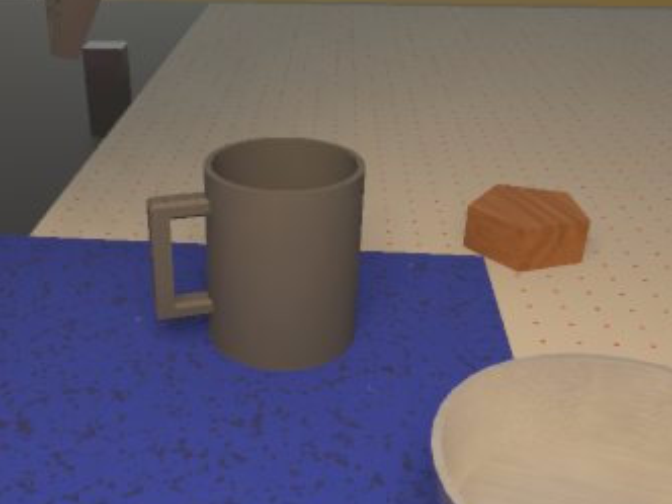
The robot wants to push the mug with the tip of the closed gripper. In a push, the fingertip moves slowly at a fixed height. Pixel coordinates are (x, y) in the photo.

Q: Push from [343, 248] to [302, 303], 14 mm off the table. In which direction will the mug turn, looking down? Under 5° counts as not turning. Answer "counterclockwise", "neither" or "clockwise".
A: clockwise
